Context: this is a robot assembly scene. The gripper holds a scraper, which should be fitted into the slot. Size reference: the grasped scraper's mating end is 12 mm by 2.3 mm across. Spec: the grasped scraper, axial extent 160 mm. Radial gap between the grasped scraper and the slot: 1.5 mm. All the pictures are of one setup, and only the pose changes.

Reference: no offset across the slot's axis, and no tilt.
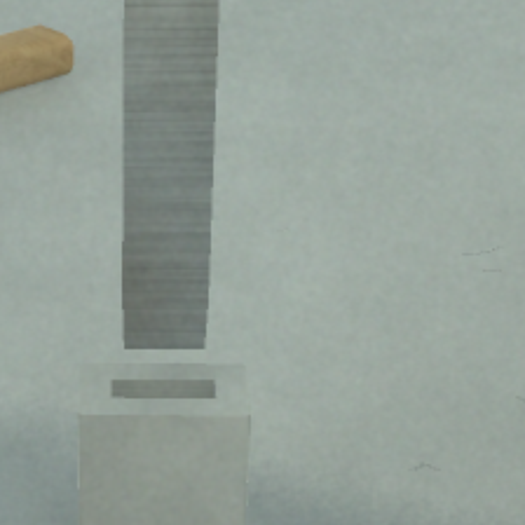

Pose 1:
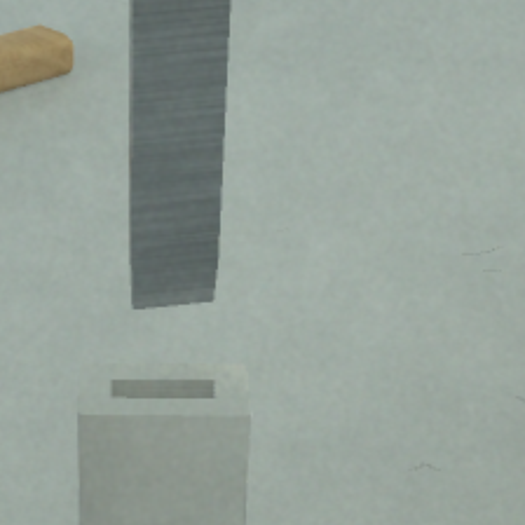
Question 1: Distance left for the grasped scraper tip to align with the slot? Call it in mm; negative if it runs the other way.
+1.1
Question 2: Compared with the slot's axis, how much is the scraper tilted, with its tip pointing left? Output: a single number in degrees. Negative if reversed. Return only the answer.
0
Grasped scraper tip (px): [172, 303]
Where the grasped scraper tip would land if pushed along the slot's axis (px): [170, 386]

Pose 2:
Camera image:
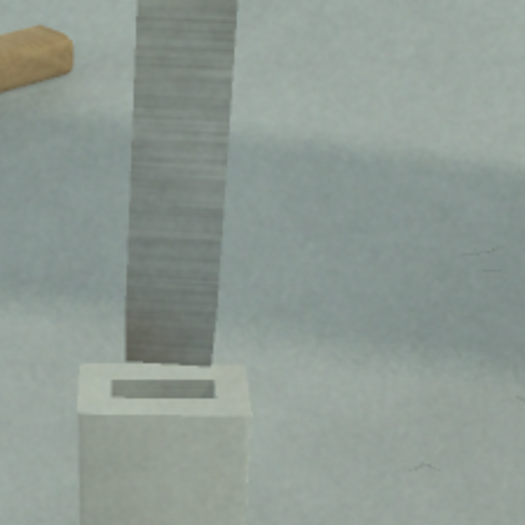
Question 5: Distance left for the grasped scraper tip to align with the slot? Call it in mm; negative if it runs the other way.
+0.7
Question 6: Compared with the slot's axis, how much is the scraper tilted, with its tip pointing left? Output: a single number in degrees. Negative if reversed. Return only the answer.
+2
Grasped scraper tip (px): [168, 362]
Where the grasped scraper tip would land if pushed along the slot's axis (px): [167, 433]

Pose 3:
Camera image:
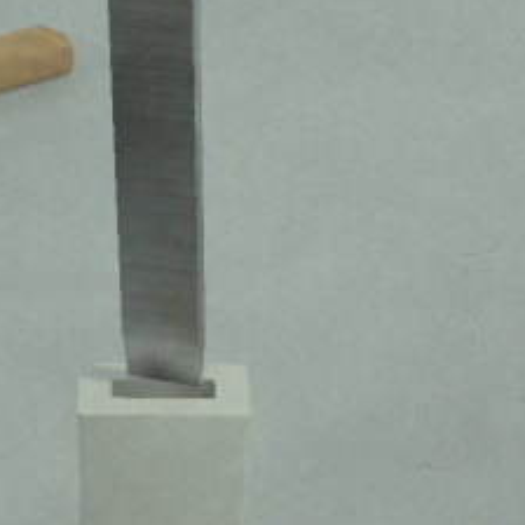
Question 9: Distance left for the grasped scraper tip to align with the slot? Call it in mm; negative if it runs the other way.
+0.2
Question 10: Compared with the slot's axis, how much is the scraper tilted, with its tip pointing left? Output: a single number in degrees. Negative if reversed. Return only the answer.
-3
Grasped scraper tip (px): [164, 379]
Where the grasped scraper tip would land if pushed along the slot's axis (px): [164, 381]

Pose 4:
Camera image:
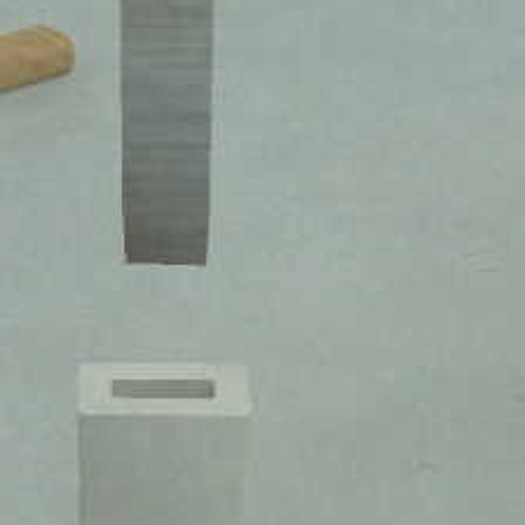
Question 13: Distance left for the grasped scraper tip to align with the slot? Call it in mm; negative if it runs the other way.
0.0
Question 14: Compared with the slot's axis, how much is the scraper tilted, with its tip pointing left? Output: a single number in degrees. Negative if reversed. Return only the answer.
-1
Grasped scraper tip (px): [166, 262]
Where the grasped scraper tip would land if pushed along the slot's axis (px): [163, 372]
